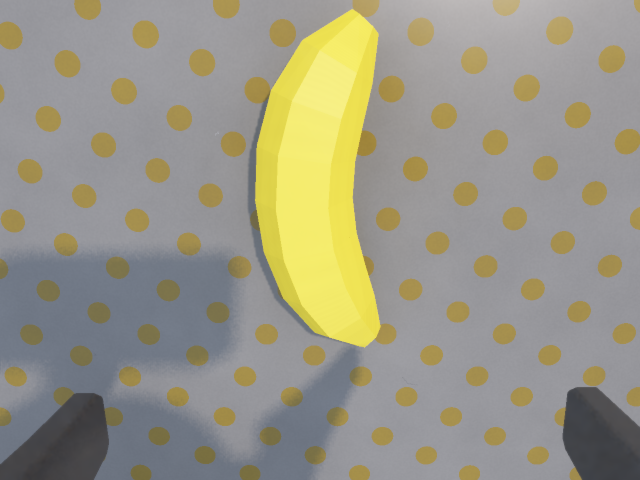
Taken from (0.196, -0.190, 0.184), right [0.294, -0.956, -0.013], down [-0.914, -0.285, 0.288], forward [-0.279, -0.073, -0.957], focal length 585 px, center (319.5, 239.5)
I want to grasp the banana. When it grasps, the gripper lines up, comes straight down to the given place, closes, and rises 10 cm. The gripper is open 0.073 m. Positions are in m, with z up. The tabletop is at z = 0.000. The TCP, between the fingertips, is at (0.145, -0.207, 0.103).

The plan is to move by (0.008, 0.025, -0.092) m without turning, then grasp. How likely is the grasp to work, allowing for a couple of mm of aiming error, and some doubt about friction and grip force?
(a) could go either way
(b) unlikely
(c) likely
a
